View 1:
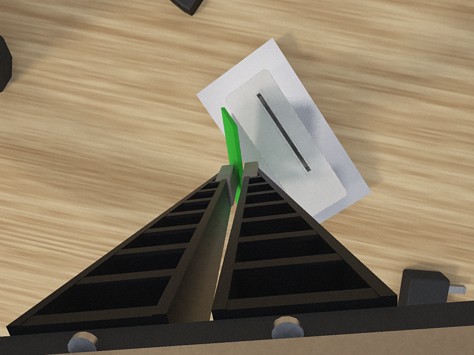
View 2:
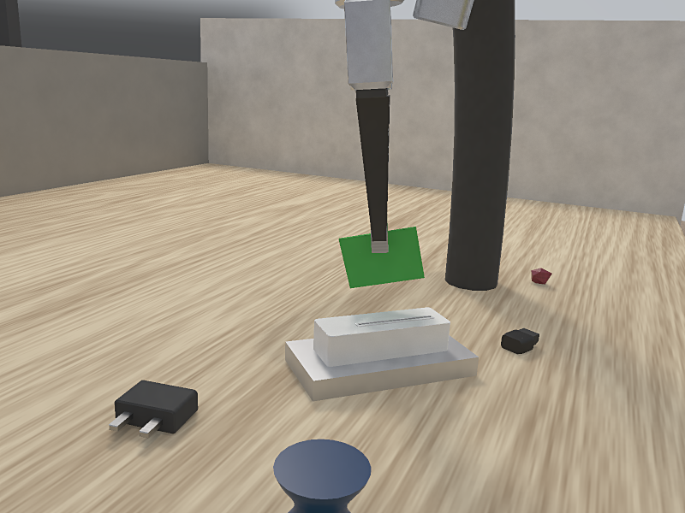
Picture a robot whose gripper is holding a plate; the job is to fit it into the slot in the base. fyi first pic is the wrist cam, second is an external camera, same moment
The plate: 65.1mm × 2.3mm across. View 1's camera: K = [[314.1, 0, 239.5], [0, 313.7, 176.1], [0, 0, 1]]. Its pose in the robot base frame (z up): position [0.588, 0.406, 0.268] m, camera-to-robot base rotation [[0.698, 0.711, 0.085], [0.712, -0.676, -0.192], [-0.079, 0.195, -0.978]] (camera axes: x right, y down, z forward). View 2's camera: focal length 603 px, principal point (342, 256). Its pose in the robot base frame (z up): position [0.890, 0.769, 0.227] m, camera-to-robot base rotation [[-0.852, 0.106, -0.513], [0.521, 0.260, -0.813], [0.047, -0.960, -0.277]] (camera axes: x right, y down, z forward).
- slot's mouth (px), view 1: (284, 133)
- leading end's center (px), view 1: (230, 156)
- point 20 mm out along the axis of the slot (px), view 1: (286, 135)
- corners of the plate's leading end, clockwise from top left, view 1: (220, 108), (224, 107), (238, 198), (234, 198)
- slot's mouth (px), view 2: (395, 320)
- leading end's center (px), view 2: (387, 282)
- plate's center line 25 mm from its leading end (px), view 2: (382, 257)
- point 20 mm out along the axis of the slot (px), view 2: (397, 296)
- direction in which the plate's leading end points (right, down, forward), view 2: [0.20, 0.87, 0.45]
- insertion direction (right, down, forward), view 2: [-0.05, 0.96, 0.28]
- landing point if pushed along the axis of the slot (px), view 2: (385, 303)
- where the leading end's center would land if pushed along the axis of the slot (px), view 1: (232, 152)

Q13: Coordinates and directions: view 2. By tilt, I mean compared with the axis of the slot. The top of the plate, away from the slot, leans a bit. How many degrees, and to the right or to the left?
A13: 13° to the left

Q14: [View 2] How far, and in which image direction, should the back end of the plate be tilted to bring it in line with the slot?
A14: 13° to the right

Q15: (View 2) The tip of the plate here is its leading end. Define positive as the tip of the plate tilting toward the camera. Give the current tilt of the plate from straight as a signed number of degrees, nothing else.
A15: -13

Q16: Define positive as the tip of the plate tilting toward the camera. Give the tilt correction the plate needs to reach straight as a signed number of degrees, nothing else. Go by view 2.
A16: 13

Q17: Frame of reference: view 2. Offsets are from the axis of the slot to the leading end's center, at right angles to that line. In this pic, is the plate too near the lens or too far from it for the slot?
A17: Too far

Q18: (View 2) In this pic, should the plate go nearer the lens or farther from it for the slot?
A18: Nearer

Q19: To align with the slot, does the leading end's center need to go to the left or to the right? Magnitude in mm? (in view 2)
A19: right, 9.6 mm

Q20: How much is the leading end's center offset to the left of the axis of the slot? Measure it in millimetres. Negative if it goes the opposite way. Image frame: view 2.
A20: 9.6

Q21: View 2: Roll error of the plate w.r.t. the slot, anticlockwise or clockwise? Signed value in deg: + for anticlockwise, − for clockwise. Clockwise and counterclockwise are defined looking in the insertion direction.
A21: -27

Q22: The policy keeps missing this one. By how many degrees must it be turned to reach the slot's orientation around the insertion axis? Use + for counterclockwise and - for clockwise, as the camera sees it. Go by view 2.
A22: 27°

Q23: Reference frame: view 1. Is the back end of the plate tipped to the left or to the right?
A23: right

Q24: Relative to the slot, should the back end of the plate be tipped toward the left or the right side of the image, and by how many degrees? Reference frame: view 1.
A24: Toward the left side, 14 degrees
